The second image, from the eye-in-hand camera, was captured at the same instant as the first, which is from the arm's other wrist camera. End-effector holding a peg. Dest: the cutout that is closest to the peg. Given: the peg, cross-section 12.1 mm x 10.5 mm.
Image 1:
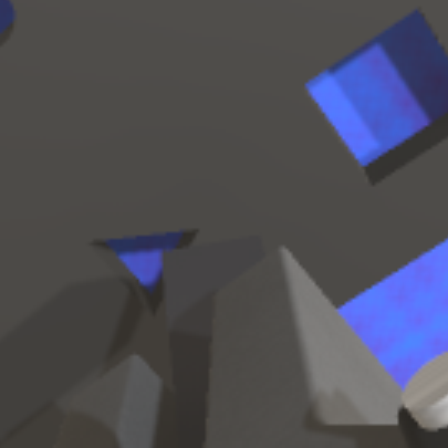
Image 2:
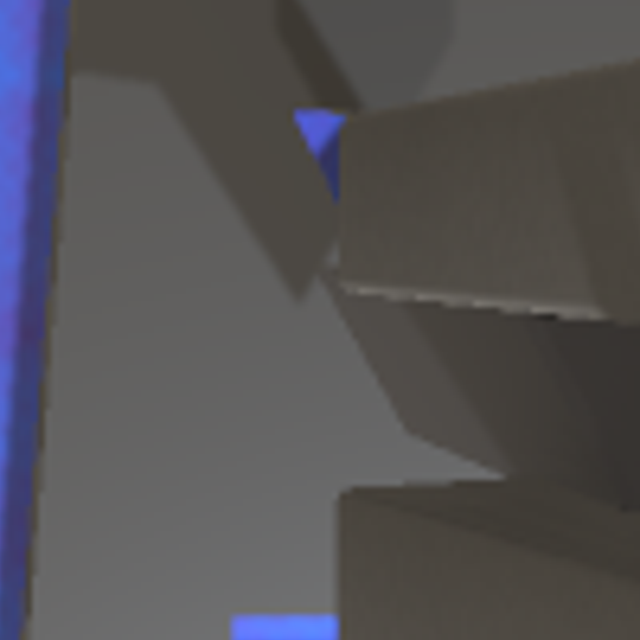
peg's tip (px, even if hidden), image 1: [214, 265]
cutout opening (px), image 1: [146, 263]
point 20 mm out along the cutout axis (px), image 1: [152, 349]
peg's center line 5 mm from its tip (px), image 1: [217, 286]
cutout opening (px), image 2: [392, 176]
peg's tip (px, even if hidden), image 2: [405, 321]
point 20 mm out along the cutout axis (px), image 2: [470, 176]
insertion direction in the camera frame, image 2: [-0.34, 0.02, 0.94]
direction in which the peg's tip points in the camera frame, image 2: [-0.34, 0.02, 0.94]
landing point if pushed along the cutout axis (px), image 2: [372, 313]
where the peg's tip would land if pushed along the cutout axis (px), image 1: [207, 229]
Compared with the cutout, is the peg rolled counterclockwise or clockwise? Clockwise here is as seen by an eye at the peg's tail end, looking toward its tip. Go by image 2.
counterclockwise
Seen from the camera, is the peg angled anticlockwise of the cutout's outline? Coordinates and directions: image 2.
Yes
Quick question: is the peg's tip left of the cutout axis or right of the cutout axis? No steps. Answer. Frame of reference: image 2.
left
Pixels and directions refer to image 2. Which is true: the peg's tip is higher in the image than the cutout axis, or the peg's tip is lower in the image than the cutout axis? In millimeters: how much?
lower, 9.2 mm
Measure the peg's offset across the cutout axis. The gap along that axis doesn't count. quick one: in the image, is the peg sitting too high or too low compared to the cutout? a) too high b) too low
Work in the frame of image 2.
b
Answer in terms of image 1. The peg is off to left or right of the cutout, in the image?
Right
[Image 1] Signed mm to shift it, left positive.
8.4 mm
